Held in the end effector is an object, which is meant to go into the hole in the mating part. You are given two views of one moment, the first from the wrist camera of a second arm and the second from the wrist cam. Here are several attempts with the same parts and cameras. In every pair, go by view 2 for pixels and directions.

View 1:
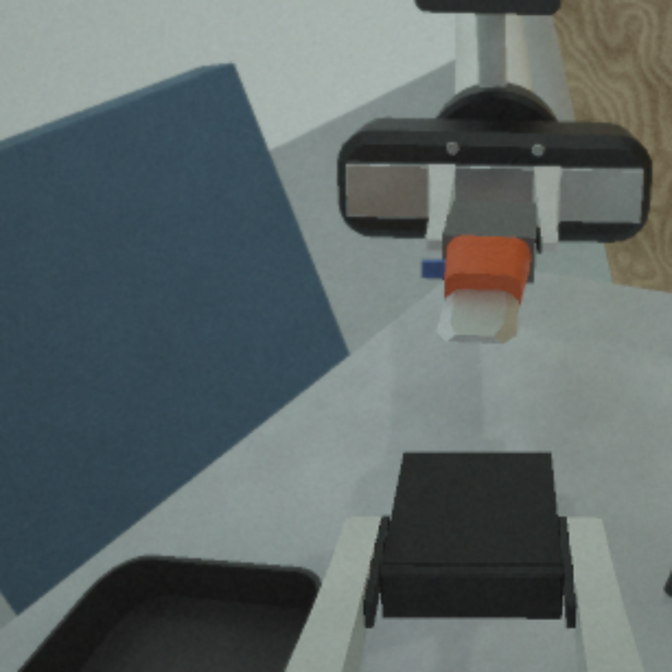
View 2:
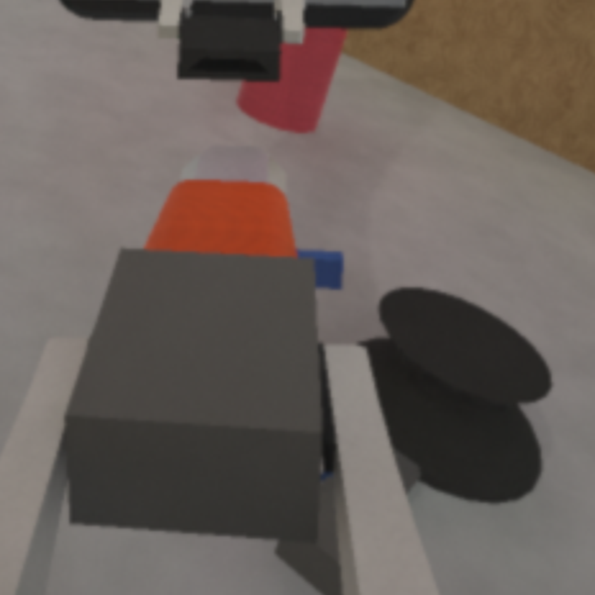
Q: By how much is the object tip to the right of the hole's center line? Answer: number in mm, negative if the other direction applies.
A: 2.2
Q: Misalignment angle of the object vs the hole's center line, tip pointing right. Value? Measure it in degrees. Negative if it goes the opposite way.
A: 3
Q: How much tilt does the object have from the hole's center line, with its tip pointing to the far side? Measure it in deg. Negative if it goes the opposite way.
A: 0
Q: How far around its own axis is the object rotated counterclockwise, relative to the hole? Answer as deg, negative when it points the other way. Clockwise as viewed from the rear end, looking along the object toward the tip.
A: 1
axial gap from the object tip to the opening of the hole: 46.4 mm

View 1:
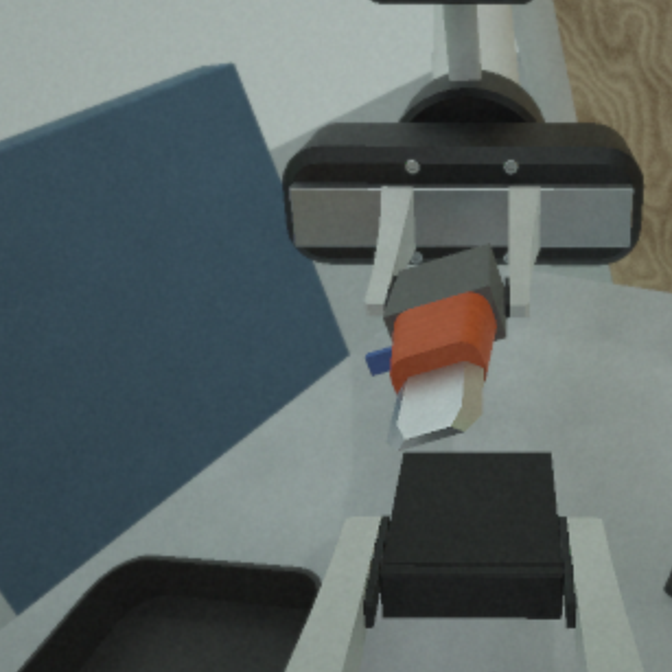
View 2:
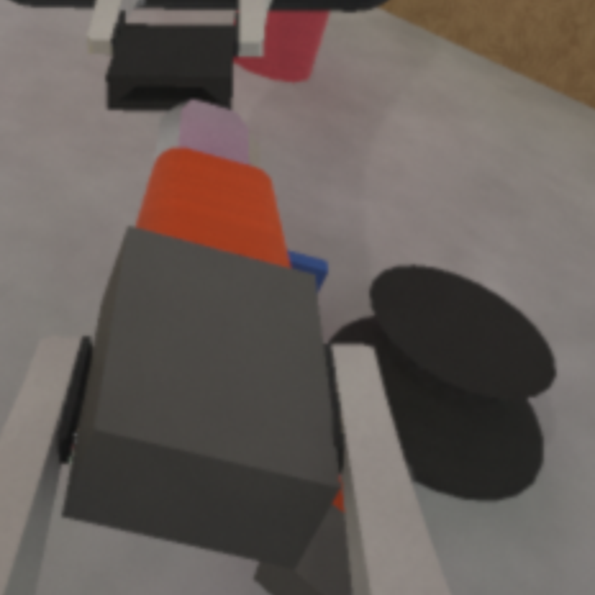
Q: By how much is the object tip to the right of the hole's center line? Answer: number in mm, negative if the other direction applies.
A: 9.0
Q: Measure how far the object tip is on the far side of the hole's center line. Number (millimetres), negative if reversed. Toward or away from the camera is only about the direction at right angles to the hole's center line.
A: -2.0
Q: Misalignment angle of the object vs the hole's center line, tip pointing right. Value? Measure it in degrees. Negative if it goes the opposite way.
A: -1
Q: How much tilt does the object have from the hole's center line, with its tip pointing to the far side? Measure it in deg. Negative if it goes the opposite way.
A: -3
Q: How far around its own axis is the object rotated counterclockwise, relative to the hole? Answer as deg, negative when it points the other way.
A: -18
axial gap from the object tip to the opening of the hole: 8.1 mm
